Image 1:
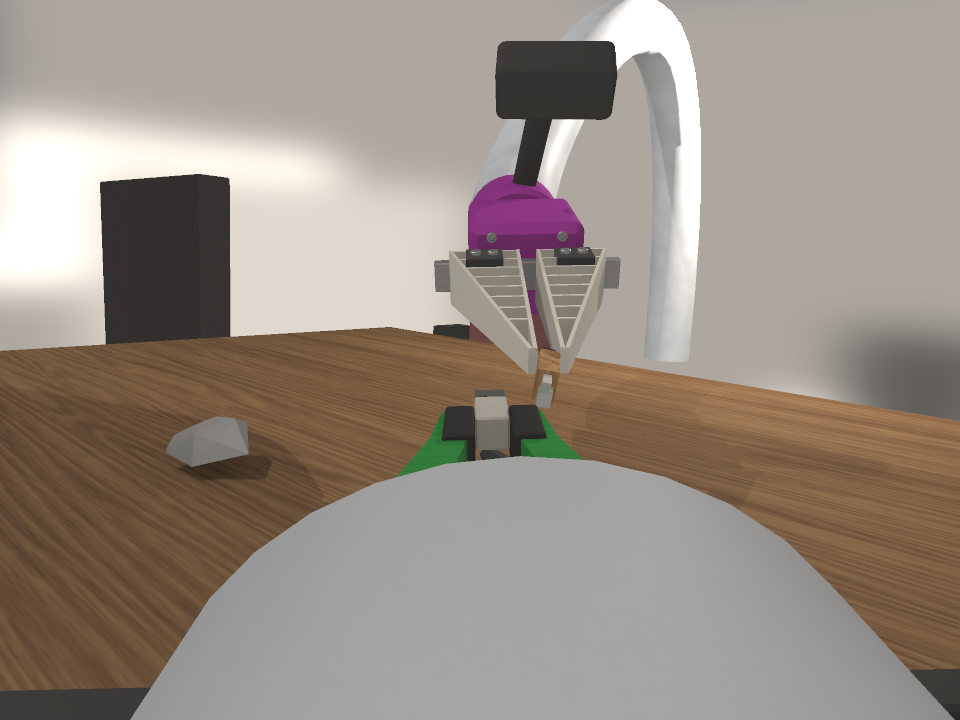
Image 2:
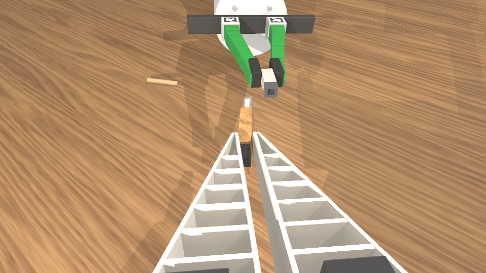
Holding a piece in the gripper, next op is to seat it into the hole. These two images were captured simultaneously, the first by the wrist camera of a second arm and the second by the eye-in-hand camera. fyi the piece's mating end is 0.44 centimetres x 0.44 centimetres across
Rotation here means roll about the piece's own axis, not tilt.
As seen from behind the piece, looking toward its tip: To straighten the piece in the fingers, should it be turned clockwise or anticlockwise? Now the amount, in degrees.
12 degrees clockwise
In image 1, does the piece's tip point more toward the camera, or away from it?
Toward
